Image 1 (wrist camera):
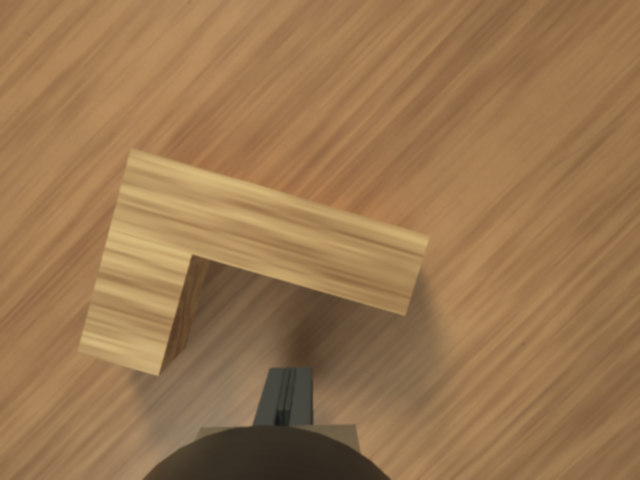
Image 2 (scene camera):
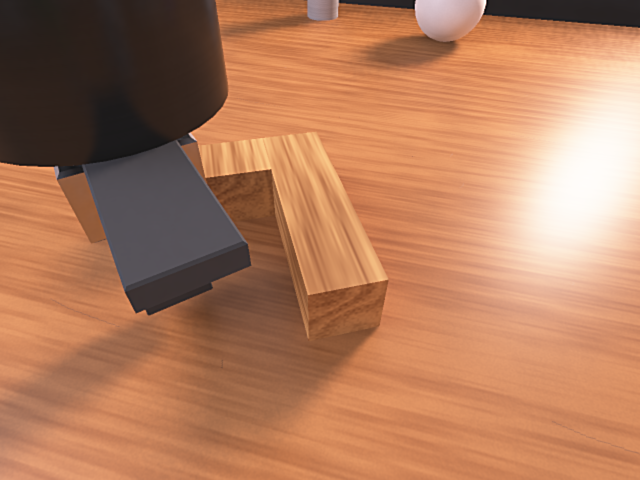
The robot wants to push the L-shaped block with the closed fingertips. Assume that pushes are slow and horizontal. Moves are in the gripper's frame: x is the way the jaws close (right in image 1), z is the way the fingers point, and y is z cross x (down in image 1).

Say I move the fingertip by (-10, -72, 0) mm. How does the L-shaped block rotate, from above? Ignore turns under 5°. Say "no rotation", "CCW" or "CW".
CCW
